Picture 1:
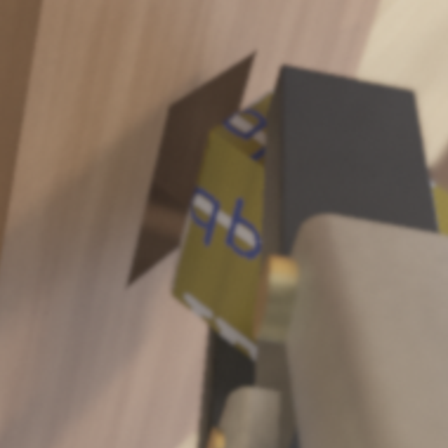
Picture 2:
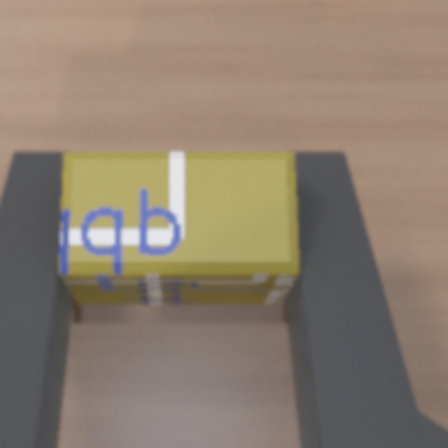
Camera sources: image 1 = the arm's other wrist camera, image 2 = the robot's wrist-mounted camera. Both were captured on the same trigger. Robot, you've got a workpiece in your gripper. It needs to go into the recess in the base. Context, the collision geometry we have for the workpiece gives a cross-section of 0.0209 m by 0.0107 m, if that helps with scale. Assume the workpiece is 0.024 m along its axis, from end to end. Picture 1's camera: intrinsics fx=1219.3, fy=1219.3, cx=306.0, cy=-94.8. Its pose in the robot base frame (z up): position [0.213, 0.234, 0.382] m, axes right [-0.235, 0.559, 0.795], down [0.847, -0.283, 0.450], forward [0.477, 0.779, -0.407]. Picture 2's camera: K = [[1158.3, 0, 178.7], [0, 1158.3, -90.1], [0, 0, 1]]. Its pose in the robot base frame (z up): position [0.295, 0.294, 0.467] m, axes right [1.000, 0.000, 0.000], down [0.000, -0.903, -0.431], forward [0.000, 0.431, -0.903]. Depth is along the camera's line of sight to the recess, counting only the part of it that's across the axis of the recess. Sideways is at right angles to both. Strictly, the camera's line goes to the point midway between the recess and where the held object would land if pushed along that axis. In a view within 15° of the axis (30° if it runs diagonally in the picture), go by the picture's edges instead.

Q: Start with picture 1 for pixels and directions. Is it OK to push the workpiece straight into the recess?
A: Yes. It's lined up and straight, so slide it straight in.
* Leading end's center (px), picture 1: (219, 186)
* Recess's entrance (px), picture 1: (191, 170)
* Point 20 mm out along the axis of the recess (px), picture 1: (356, 287)
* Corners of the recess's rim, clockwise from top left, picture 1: (168, 105), (257, 49), (209, 223), (125, 289)
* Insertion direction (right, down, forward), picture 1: [-0.79, -0.45, 0.41]
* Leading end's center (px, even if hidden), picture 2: (179, 253)
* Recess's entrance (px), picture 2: (182, 258)
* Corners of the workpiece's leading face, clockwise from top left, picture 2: (90, 210), (268, 210), (270, 297), (87, 297)
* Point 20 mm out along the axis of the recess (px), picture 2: (183, 225)
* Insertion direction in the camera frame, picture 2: [0.00, 0.43, 0.90]
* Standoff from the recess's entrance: 3.5 mm
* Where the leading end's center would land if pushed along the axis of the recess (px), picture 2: (179, 258)
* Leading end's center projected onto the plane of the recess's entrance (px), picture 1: (192, 166)
